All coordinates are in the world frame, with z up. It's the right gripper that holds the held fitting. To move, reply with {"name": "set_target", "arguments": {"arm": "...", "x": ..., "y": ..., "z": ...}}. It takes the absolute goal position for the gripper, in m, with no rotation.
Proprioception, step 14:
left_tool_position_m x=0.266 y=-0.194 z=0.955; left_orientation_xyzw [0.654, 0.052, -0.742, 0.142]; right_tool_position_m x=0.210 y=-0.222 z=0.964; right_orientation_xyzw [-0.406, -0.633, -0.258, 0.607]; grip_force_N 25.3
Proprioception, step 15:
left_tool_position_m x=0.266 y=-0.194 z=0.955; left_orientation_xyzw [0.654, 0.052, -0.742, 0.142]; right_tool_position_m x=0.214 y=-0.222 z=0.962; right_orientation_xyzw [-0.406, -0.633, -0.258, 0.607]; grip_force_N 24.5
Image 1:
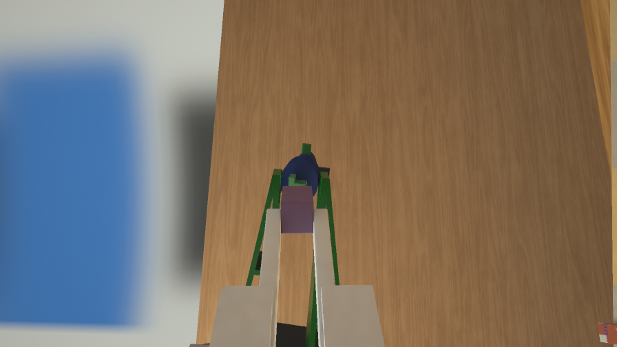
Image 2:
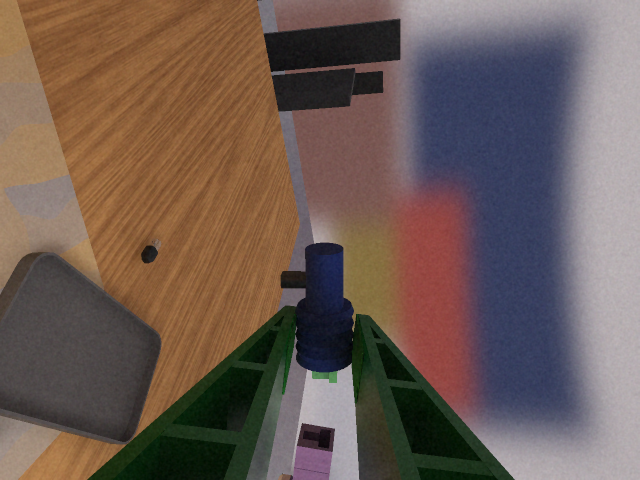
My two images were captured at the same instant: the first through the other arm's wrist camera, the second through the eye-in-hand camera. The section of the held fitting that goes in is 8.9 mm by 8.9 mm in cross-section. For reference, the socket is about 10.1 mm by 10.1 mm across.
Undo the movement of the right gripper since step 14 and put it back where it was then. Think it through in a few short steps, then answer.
Now at x=0.214 y=-0.222 z=0.962
Move by x=-0.004 y=0.000 z=0.002
x: 0.214 - 0.004 = 0.210
y: -0.222 + 0.000 = -0.222
z: 0.962 + 0.002 = 0.964
=> {"name": "set_target", "arguments": {"arm": "right", "x": 0.210, "y": -0.222, "z": 0.964}}
